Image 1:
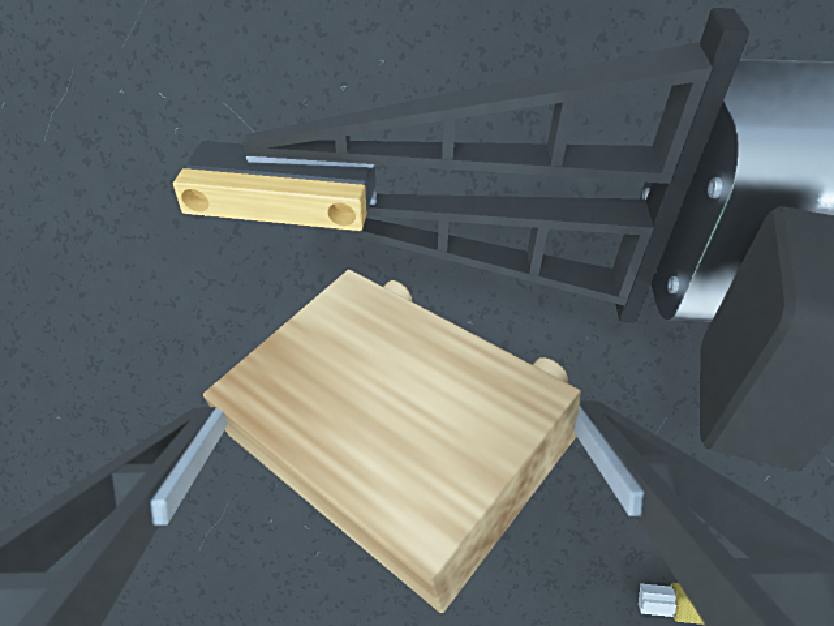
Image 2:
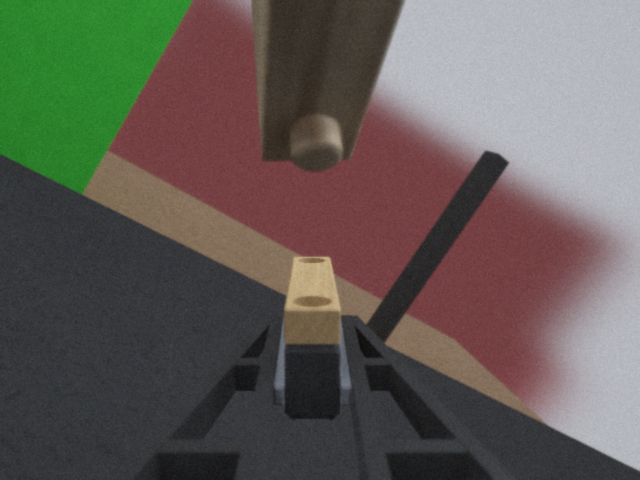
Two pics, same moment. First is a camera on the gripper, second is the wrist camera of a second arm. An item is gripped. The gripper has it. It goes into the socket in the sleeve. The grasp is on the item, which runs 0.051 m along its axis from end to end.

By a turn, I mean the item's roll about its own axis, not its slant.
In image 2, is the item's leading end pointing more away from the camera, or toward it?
toward
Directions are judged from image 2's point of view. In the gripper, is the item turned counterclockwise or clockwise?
clockwise
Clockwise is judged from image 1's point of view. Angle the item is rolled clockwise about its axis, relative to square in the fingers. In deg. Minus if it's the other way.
-11.9
